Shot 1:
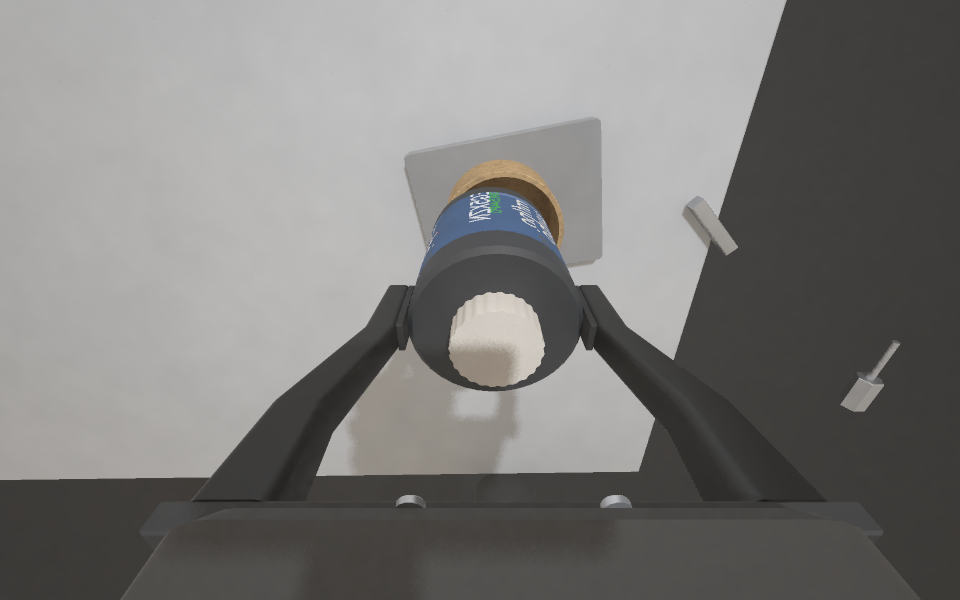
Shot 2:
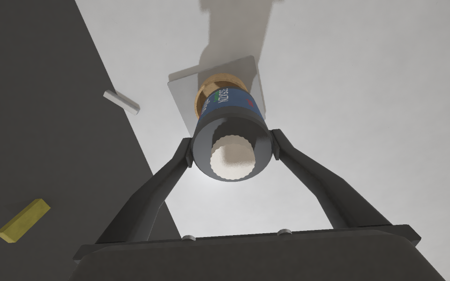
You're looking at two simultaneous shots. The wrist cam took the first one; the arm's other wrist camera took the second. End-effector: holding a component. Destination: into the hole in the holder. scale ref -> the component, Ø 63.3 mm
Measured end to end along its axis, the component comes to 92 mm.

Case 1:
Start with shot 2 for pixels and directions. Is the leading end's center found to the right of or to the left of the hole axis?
Right
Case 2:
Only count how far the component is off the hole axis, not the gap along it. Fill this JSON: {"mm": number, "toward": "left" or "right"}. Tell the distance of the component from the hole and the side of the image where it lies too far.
{"mm": 8, "toward": "right"}
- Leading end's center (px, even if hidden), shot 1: [490, 245]
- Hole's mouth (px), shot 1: [502, 234]
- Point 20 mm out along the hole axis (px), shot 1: [504, 247]
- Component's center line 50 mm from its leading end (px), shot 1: [492, 289]
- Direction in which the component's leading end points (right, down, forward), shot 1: [0.00, -0.51, 0.86]
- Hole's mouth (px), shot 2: [222, 108]
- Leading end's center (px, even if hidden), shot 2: [229, 113]
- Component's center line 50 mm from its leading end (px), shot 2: [230, 134]
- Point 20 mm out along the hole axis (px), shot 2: [222, 114]
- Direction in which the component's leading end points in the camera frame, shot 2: [0.00, -0.51, 0.86]
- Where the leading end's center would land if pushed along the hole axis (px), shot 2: [229, 108]
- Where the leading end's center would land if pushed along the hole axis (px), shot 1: [489, 233]
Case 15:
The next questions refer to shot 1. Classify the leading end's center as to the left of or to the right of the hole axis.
Left
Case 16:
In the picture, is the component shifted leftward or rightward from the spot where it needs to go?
It's shifted leftward.
